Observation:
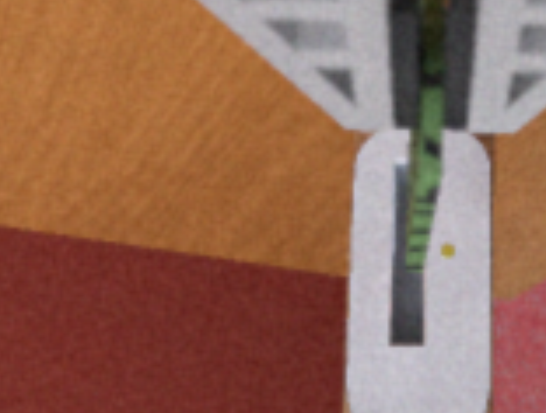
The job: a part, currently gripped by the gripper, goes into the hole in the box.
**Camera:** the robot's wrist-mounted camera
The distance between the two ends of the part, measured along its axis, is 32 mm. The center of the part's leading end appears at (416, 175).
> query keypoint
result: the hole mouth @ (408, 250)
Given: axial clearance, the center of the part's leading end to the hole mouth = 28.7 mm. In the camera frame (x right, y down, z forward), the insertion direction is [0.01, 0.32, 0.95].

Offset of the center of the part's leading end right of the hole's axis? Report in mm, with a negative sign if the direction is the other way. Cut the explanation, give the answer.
+1

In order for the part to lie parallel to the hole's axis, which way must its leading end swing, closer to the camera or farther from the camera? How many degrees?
closer, 1 degree

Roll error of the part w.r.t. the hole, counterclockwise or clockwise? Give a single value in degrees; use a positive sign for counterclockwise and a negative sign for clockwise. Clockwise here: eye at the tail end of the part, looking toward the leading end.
0

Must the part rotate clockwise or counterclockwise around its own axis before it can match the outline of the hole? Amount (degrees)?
0 degrees
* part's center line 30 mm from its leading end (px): (432, 68)
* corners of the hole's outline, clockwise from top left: (395, 161), (426, 161), (422, 343), (390, 343)
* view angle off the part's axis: 21 degrees
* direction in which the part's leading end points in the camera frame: [-0.05, 0.29, 0.95]
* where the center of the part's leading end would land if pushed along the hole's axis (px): (416, 253)
